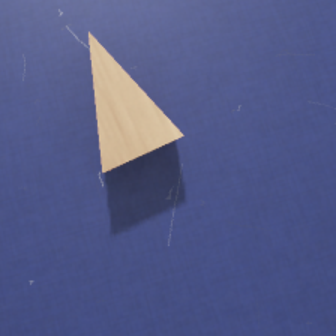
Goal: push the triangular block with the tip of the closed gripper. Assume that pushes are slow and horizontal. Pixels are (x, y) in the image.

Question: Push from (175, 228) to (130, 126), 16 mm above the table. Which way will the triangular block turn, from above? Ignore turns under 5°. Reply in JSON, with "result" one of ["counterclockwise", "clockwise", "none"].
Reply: {"result": "none"}
